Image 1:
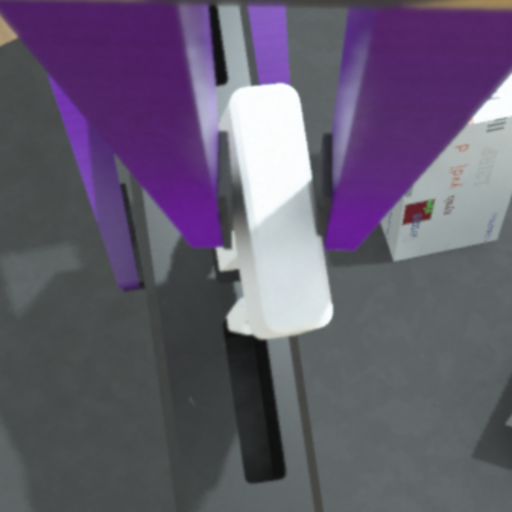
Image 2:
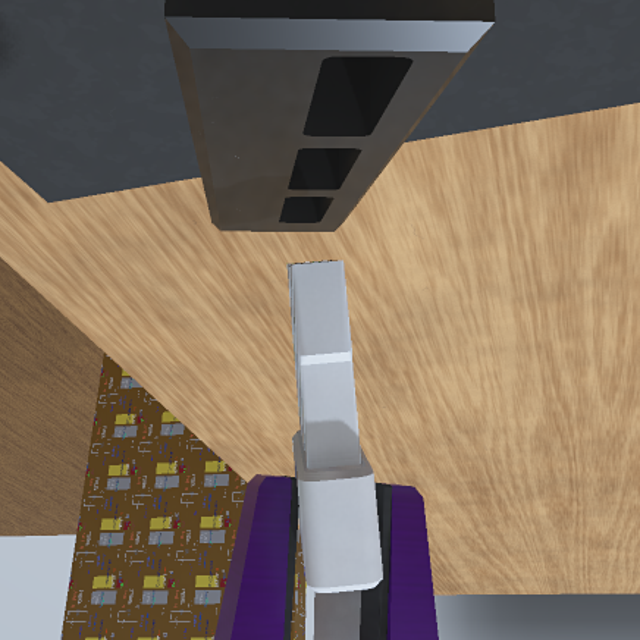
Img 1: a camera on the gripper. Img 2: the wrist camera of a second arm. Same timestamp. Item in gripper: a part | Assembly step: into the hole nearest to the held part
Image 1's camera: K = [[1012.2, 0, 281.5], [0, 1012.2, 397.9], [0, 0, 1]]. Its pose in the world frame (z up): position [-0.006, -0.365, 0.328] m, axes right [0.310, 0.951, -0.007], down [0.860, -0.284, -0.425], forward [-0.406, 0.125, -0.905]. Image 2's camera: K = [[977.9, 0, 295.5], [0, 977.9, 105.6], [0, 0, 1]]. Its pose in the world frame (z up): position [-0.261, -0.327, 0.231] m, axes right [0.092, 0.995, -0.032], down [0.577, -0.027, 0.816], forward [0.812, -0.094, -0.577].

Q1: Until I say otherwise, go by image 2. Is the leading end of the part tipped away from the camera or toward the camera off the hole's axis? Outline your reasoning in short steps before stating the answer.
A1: If it were straight, the part would be seen about 85° from end-on
It's seen about 90° from end-on
Its back end leans 90 - 85 = 5° away from the camera, so its leading end points toward the camera
Answer: toward

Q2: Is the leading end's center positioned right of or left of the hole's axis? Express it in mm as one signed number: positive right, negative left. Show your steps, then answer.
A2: Leading end at [312, 262], hole at [321, 171]
Gap along the axis ≈ 12.6 mm
Pushed straight in, it lands at [312, 186]
Its miss has a component of 9.0 px left
Scale that way ≈ 6.21 px/mm
Offset = 9.0 / 6.21 = 1.4 mm
Answer: -1.4

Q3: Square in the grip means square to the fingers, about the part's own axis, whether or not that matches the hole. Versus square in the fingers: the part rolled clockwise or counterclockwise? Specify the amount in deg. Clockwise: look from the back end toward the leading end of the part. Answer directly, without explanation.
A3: counterclockwise, 10°

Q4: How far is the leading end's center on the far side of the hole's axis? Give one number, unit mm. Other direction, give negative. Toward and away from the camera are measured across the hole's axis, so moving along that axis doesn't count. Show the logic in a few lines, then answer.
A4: Image 2: leading end at [312, 262], hole at [321, 171]
Image 1: leading end at [236, 251], hole at [225, 200]
Let g be the gap along the axis, d the offset away from image 2's camera, and s the offset to the right in image 2
s ≈ -1.4 mm
In image 2 it looks 14.9 mm out along the axis: 0.98 g + 0.18 d = 14.9
In image 1 it looks -9.3 mm out along the axis: 0.28 g - 0.89 d + 0.36 s = -9.3
Solving: g = 12.7 mm, d = 13.9 mm
Answer: +13.9

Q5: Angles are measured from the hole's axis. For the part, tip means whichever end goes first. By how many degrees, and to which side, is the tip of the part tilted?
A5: 4° to the left

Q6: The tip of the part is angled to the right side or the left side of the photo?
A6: It is angled to the left side.
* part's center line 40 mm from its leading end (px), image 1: [276, 213]
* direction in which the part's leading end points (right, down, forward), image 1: [-0.20, 0.01, 0.98]
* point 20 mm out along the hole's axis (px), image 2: [322, 303]
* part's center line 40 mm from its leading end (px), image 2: [334, 516]
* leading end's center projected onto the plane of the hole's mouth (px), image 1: [233, 265]
